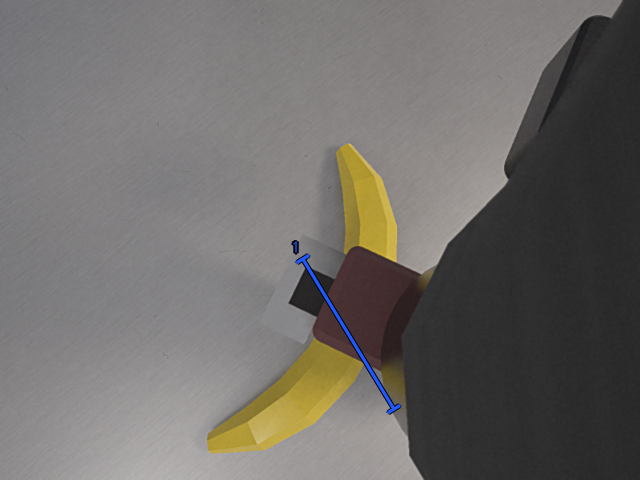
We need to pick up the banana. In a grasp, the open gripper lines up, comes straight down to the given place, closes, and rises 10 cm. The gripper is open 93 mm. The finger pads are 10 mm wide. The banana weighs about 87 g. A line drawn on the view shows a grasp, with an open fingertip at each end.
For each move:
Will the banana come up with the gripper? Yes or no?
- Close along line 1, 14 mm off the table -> No
